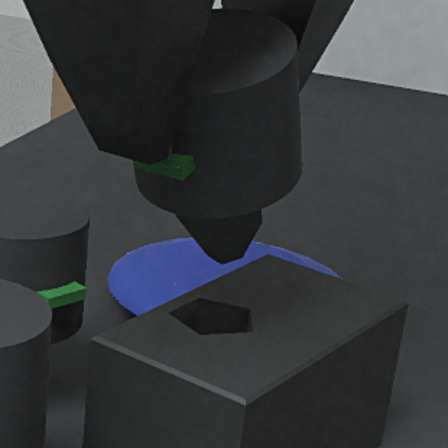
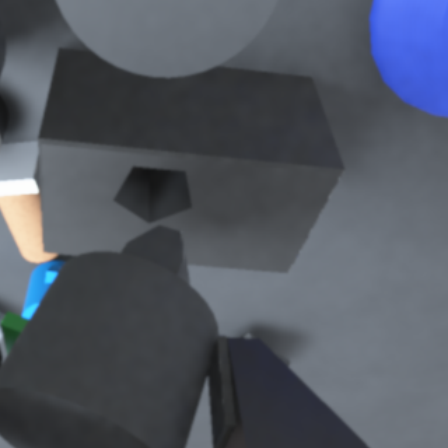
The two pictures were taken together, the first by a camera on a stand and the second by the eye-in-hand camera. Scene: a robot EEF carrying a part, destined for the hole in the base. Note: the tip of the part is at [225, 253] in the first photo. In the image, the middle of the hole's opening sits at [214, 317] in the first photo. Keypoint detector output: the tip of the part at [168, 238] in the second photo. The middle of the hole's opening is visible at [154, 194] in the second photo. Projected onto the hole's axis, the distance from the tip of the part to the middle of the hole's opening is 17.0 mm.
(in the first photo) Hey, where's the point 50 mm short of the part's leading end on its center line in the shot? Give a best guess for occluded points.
[209, 84]
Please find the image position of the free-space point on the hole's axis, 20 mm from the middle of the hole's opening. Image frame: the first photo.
[222, 246]
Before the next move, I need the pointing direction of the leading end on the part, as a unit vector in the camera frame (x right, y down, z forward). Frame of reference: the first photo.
[0.14, 0.76, 0.64]
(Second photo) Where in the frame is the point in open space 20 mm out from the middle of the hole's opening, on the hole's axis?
[154, 248]
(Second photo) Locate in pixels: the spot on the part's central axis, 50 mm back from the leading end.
[92, 406]
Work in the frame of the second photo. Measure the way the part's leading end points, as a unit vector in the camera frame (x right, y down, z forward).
[0.34, -0.69, 0.64]
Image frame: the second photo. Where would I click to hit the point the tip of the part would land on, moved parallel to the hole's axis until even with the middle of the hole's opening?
[167, 193]
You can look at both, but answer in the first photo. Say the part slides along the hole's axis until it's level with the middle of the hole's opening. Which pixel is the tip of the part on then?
[218, 312]
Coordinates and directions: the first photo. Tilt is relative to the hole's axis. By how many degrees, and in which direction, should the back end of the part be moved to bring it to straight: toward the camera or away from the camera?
16.5°, away from the camera
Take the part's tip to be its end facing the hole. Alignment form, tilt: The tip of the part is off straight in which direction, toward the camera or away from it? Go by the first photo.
The tip is off straight by 16.5° away from the camera.
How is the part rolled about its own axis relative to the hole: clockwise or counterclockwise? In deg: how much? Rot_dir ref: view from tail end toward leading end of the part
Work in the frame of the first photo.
counterclockwise, 2.9°
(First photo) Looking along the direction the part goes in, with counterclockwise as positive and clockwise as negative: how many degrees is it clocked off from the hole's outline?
2.9°
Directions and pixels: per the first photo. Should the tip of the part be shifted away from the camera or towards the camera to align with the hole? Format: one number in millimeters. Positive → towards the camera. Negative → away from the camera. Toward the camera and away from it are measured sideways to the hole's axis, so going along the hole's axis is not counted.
3.5
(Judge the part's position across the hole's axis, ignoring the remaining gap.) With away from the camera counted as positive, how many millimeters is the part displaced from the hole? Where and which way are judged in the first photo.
3.5 mm
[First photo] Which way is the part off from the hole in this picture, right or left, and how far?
Right, 1.1 mm
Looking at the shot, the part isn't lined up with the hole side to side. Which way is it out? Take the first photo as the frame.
Right
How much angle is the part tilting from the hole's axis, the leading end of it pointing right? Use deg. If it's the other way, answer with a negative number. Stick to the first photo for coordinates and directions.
9.8
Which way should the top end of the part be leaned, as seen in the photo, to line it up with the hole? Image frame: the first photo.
Right
